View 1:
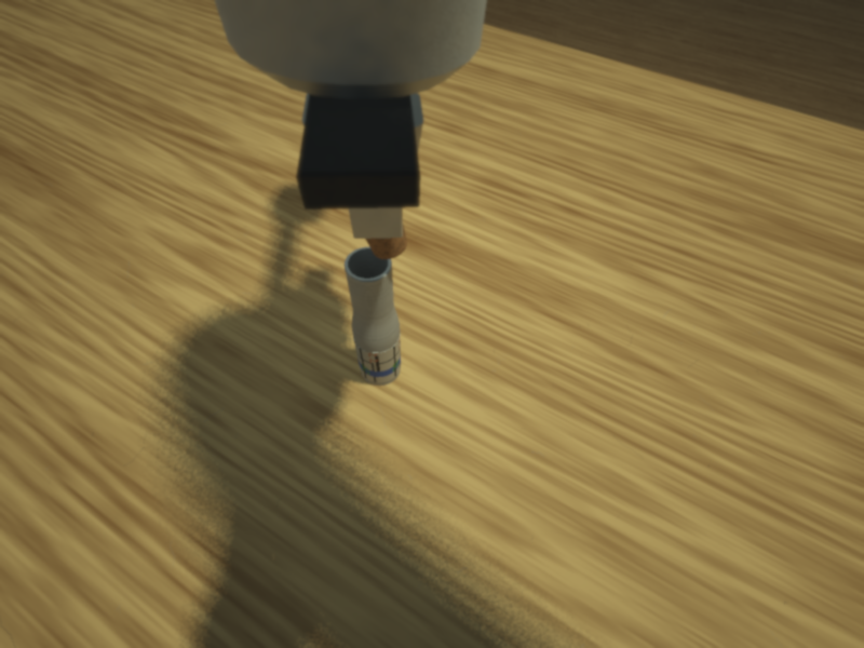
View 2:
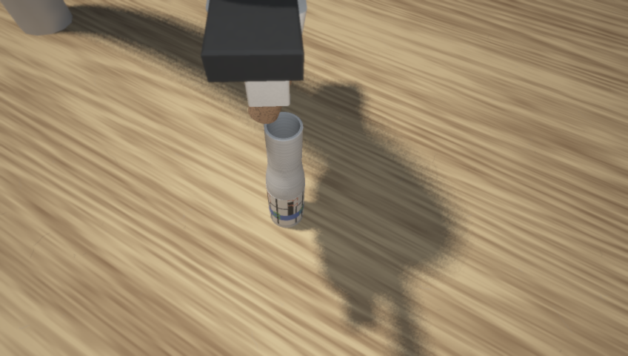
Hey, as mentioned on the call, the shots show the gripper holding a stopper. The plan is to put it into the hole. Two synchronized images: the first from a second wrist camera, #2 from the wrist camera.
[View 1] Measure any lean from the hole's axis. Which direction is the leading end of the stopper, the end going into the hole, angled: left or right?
right

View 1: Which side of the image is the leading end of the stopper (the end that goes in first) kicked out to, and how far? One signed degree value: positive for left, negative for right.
-13.8°

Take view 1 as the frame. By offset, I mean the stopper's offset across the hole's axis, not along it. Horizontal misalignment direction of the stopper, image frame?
right

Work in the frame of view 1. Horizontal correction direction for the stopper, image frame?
left
